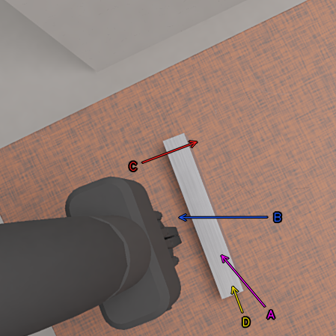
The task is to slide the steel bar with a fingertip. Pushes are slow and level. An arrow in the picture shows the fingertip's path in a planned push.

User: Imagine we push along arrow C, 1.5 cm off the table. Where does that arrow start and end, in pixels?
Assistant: From (142, 162) to (196, 142)

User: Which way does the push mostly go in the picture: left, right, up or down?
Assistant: right

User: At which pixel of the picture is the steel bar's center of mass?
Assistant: (204, 215)

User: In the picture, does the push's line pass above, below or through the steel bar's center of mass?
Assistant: Above it

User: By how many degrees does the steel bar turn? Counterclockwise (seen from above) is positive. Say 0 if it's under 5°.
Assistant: -20
